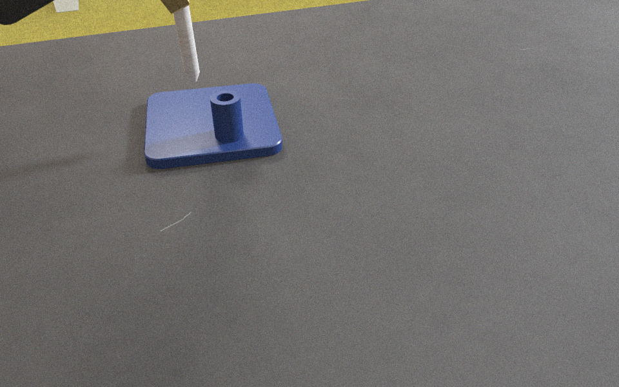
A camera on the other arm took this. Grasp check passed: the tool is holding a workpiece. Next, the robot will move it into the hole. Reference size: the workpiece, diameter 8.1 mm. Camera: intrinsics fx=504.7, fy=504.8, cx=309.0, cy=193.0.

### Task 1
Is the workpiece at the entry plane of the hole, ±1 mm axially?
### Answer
No
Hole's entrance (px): (225, 97)
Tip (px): (193, 80)
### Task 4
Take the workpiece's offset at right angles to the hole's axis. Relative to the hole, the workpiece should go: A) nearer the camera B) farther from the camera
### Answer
A
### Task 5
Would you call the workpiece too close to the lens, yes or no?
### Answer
No
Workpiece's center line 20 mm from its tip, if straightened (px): (188, 45)
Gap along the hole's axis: 4.2 mm
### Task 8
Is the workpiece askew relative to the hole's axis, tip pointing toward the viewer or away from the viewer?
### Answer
Away
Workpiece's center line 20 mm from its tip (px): (187, 46)
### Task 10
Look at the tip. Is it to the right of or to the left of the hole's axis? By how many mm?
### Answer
15.7 mm left
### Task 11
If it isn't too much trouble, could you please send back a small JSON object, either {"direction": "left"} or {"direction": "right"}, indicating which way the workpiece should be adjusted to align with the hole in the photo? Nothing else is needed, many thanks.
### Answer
{"direction": "right"}
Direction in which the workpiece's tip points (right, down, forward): [-0.01, 0.72, 0.69]
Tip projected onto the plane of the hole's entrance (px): (194, 87)
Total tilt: 5 deg
